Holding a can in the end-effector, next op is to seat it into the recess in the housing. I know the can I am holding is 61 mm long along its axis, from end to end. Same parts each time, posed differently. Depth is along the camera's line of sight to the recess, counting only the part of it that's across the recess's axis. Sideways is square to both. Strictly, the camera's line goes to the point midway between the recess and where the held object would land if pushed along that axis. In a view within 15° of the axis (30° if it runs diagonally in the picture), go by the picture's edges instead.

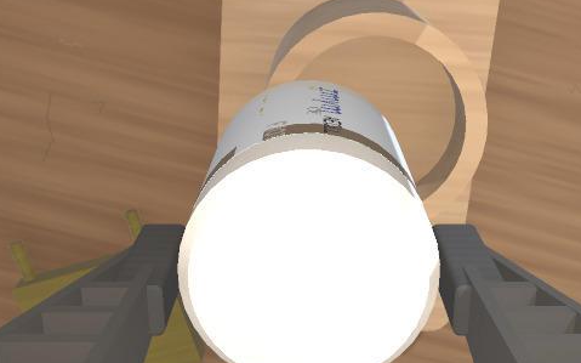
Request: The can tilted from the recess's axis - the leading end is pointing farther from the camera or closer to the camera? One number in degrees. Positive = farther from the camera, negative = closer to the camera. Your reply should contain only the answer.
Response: 0

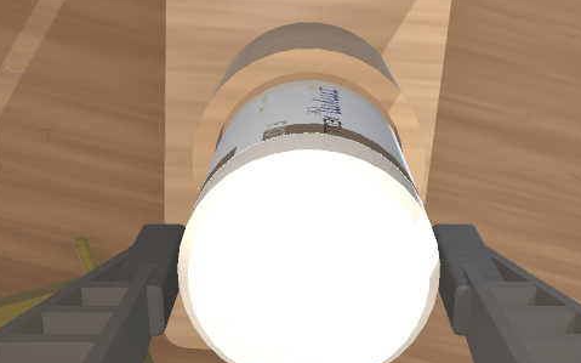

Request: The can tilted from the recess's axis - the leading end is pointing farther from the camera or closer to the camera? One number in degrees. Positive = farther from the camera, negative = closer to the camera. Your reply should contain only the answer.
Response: 0

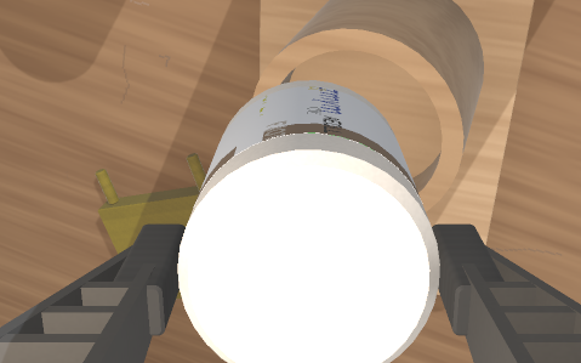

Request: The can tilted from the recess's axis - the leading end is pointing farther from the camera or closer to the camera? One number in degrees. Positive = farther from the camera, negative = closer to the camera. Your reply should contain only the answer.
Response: +17

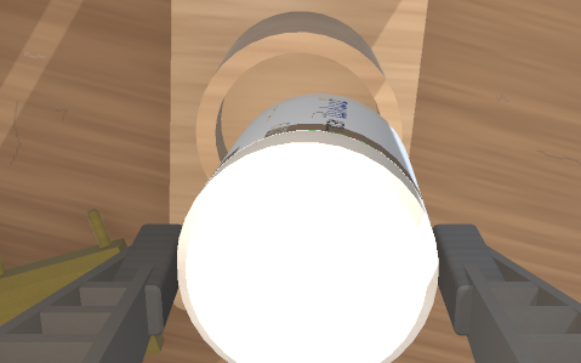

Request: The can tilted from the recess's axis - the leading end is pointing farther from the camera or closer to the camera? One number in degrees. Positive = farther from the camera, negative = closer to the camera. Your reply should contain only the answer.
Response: +4

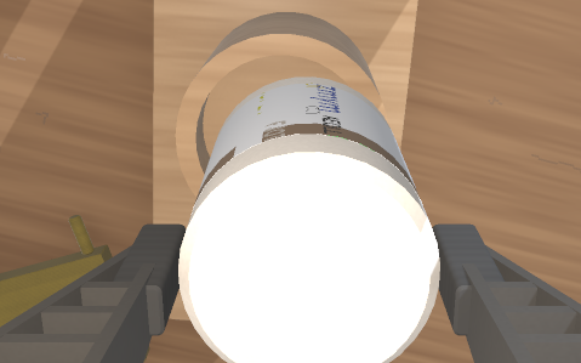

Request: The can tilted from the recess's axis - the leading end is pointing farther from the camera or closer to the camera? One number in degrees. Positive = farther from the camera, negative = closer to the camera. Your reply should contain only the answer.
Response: -1

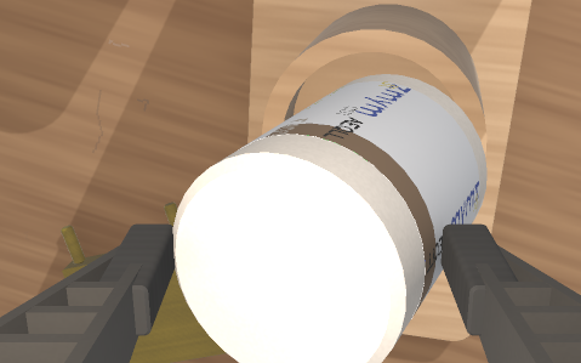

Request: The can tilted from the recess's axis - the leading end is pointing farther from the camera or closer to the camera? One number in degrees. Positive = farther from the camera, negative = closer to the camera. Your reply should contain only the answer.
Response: -5

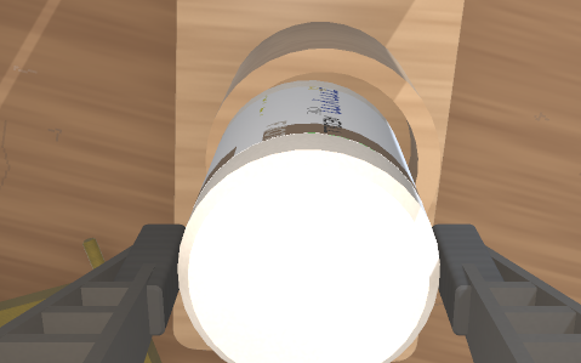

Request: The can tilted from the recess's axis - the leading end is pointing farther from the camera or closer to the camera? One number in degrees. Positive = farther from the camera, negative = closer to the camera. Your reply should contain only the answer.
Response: 0

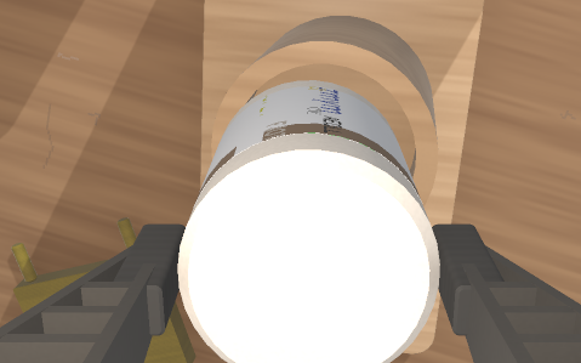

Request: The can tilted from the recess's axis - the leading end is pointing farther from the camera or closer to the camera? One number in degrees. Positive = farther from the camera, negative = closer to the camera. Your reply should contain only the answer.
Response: +3
